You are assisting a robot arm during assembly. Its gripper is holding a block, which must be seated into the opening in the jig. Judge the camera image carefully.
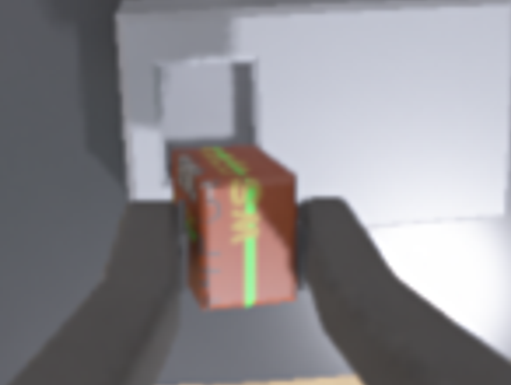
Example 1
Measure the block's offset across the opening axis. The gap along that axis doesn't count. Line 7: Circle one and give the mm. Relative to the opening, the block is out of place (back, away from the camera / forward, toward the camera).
Back, away from the camera, 7.3 mm
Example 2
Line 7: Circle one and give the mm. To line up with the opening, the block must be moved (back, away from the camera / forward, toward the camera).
Forward, toward the camera, 7.3 mm
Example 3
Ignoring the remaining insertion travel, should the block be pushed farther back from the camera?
No.
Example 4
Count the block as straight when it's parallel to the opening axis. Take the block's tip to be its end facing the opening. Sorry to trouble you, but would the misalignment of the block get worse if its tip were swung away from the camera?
Yes
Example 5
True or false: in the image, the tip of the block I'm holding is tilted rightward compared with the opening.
False
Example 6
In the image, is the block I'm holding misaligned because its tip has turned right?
No
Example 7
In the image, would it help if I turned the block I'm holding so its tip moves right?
Yes
